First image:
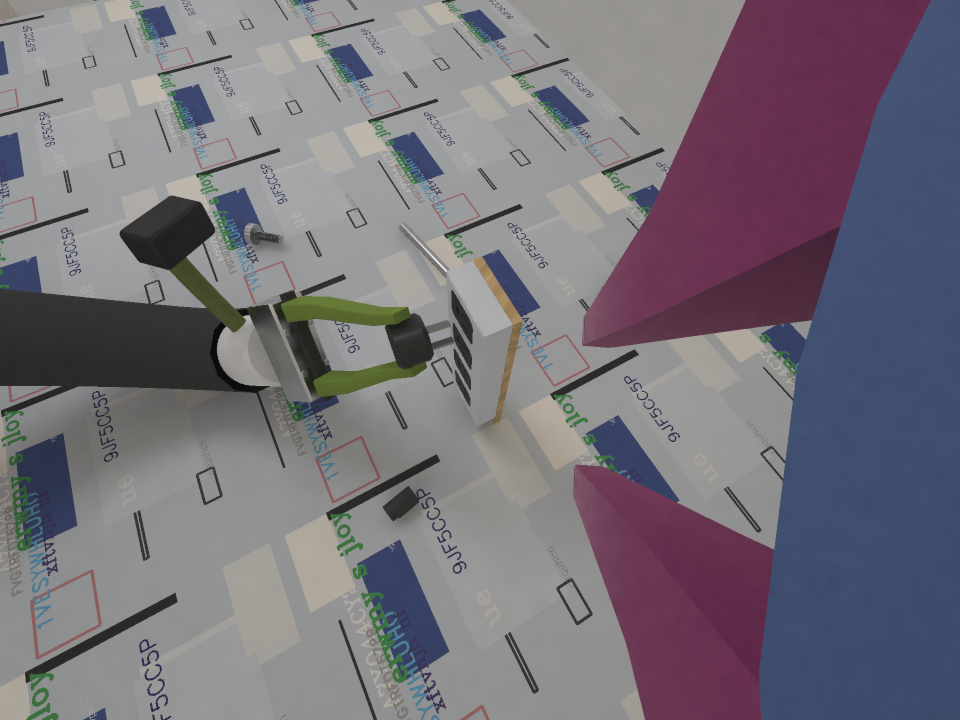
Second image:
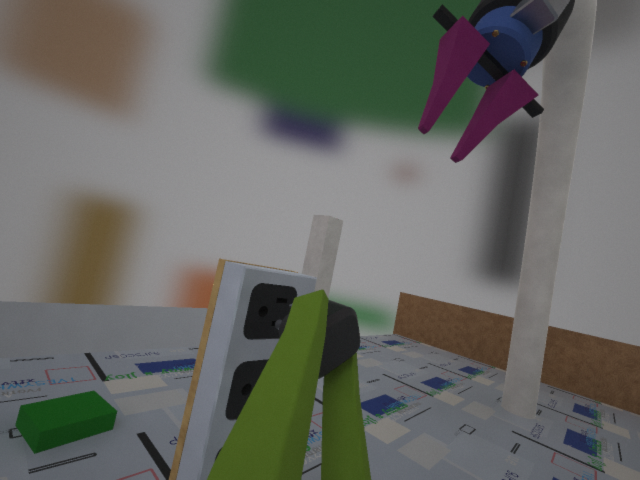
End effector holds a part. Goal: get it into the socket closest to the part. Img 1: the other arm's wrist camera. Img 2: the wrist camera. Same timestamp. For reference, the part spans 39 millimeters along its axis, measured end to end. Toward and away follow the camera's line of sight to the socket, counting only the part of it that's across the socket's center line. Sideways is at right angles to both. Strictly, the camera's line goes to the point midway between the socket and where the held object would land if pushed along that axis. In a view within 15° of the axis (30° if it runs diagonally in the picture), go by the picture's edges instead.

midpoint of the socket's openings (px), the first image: (461, 317)
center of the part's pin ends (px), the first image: (449, 327)
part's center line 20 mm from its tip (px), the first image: (419, 337)
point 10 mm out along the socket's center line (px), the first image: (447, 323)
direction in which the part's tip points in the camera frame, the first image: [0.93, -0.32, 0.17]
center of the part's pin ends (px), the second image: (287, 318)
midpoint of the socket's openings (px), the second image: (272, 311)
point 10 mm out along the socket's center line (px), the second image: (283, 316)
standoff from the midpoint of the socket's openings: 0.0103 m
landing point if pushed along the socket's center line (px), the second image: (275, 313)
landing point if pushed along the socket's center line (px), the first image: (463, 321)
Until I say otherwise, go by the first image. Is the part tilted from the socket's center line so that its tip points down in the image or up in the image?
down
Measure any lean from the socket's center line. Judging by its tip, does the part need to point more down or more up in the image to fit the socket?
up
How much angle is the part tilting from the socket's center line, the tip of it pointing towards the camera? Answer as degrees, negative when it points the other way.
+3.7
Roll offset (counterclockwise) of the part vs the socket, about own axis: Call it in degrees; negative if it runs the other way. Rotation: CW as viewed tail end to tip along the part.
+28.0
